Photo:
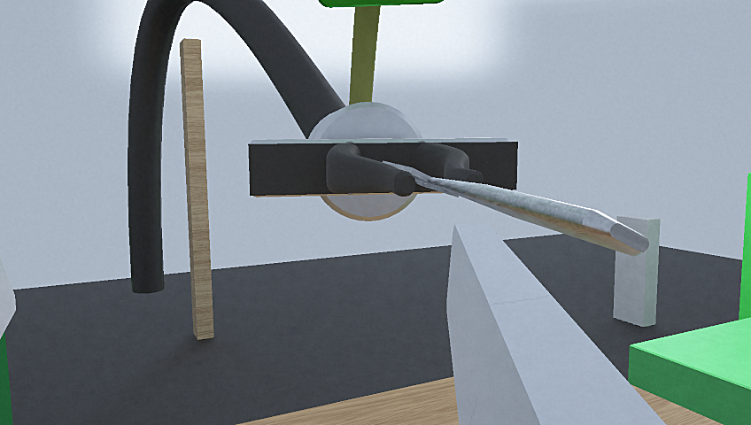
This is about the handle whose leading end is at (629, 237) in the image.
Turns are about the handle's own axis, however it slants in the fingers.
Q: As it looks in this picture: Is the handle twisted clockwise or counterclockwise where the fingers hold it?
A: clockwise
